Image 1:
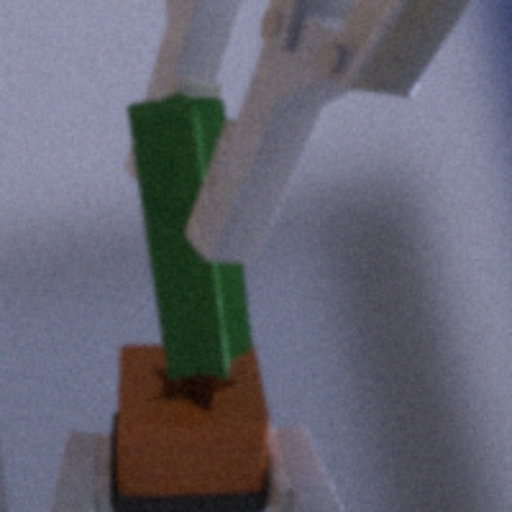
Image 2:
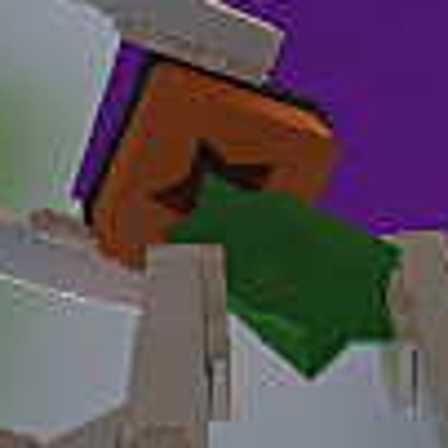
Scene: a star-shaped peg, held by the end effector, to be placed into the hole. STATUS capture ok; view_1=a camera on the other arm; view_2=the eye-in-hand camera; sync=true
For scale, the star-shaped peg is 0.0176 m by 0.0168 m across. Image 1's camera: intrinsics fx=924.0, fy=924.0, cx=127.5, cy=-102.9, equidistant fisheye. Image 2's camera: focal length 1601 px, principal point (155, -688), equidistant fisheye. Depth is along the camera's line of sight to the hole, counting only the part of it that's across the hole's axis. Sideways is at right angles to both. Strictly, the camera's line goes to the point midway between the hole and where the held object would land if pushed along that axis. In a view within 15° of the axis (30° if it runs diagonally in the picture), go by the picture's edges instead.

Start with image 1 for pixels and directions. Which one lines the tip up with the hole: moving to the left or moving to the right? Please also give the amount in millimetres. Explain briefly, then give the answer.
Tip at (205, 360), hole at (190, 383)
Gap along the axis ≈ 4.1 mm
Pushed straight in, it lands at (204, 377)
Its miss has a component of 13.8 px to the right
Scale that way ≈ 5.23 px/mm
Offset = 13.8 / 5.23 = 2.6 mm
=> Left, 2.6 mm

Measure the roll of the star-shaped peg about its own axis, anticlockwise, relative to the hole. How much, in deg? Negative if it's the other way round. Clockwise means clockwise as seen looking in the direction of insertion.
4

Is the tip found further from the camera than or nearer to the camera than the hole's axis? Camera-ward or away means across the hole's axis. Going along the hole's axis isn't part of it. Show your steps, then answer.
Image 1: tip at (205, 360), hole at (190, 383)
Image 2: tip at (224, 228), hole at (217, 198)
Let g be the gap along the axis, d the offset away from image 1's camera, and s the offset to the right in image 1
s ≈ 2.6 mm
In image 1 it looks 4.5 mm out along the axis: 0.78 g + 0.62 d - 0.01 s = 4.5
In image 2 it looks -0.6 mm across the axis (right is positive): 0.67 d - 0.74 s = -0.6
Solving: g = 4.2 mm, d = 2.0 mm
=> Further

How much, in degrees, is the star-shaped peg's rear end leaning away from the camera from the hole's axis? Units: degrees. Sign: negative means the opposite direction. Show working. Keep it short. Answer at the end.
If it were straight, the star-shaped peg would be seen about 53° from end-on
It's seen about 57° from end-on
Its rear end leans 57 - 53 = 4° further from the camera, so its tip points nearer to the camera
=> 4

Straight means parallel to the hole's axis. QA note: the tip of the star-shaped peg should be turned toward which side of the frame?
Left

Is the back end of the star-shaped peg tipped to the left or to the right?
left
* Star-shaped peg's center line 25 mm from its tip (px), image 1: (190, 248)
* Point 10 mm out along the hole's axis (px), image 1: (192, 342)
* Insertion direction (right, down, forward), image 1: [0.00, 0.99, 0.15]
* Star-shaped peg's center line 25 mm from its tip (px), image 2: (271, 260)
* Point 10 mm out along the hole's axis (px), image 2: (224, 216)
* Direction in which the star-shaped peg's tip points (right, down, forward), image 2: [-0.18, 0.38, 0.91]
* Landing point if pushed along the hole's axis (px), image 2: (221, 220)
